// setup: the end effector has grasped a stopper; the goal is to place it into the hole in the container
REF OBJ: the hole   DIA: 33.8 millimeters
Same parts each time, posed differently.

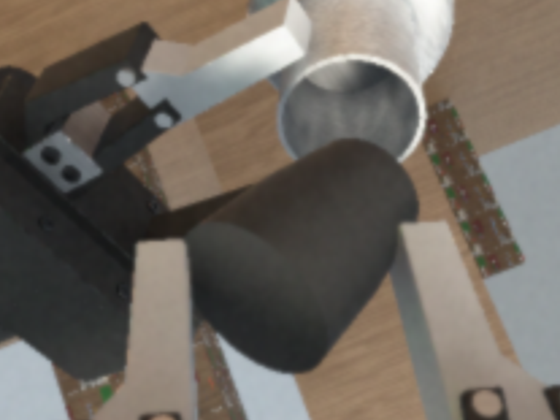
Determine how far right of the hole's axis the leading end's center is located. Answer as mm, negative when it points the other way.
2.6
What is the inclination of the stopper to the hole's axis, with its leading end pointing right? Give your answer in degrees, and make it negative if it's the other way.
32
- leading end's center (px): (363, 193)
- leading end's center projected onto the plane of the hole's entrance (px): (360, 125)

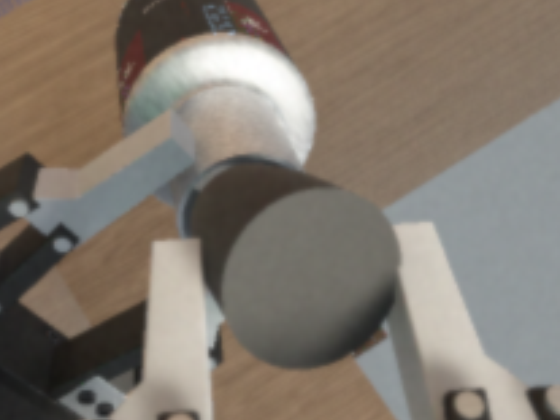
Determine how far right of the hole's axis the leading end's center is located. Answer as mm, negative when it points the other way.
-0.4
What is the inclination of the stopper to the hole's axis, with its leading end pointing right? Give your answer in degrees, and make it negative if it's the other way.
-12
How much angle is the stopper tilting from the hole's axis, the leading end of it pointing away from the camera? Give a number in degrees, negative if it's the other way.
13
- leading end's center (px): (247, 221)
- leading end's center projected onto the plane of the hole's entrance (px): (237, 190)
